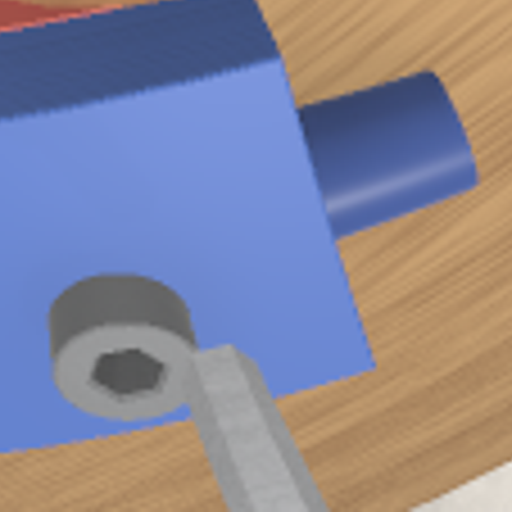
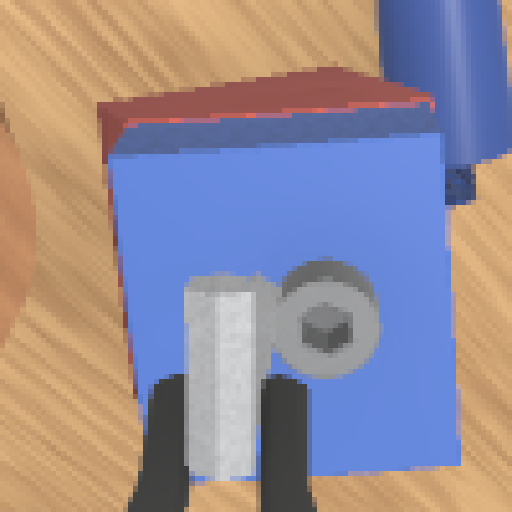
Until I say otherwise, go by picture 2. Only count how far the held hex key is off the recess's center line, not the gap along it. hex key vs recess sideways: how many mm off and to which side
11.6 mm, left
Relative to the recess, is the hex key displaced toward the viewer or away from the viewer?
Toward the viewer
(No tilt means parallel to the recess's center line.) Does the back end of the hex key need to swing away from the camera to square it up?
Yes
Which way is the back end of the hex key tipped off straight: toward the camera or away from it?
The back end is tipped toward the camera.
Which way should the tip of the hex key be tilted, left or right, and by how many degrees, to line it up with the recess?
Left, 2 degrees
